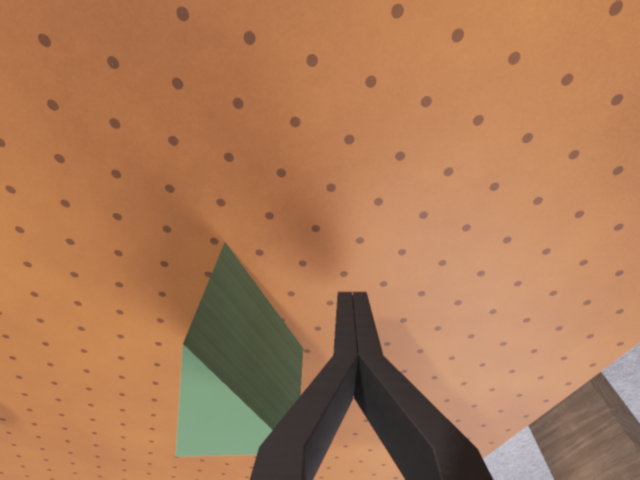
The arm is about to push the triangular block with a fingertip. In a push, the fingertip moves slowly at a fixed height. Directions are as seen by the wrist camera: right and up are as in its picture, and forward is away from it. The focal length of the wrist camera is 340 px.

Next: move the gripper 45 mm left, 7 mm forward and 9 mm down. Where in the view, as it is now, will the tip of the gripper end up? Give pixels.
(226, 335)

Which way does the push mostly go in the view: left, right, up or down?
left

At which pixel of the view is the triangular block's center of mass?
(236, 365)

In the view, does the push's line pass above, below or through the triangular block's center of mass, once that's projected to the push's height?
Above it

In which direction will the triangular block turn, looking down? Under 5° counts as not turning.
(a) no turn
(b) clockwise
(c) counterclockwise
c

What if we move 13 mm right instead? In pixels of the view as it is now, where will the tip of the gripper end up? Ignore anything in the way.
(388, 314)

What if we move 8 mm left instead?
(327, 314)

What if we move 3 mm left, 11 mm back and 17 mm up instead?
(345, 268)
